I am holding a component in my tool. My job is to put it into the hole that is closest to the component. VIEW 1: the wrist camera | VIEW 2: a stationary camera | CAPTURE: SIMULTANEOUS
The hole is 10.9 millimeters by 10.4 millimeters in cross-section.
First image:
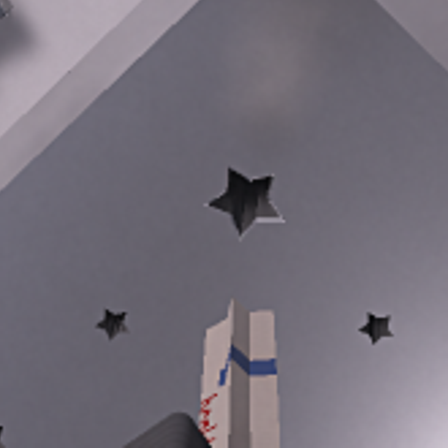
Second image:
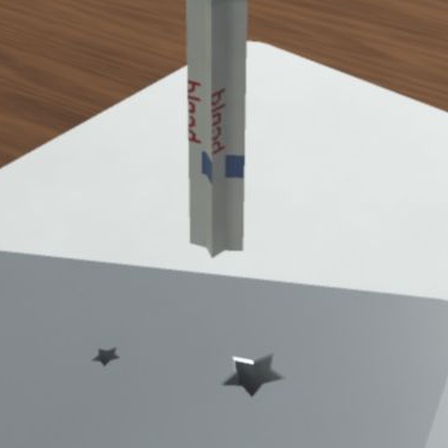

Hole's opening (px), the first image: [246, 201]
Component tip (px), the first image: [243, 331]
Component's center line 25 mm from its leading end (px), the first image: [242, 426]
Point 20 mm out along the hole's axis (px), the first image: [236, 269]
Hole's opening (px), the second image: [252, 374]
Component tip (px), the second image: [218, 242]
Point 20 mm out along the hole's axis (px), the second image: [235, 288]
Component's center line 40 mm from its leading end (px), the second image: [219, 18]
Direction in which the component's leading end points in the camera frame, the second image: [-0.14, 0.78, 0.61]
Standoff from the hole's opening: 31.8 mm
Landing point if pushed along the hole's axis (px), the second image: [247, 383]
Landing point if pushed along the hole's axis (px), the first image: [257, 213]

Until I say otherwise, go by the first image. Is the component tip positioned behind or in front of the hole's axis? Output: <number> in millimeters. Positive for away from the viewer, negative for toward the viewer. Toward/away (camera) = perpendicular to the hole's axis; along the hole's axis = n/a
+1.6

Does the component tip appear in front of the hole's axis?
No

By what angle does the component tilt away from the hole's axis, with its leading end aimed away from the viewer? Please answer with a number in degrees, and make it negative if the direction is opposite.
+9

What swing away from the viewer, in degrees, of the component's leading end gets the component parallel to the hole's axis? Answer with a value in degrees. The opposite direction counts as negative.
-9

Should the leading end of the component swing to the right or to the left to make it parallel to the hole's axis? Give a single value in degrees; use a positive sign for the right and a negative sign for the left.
+3

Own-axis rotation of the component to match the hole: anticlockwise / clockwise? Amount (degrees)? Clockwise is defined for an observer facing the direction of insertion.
Anticlockwise, 10°

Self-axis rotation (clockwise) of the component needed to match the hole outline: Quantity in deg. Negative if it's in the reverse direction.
-10
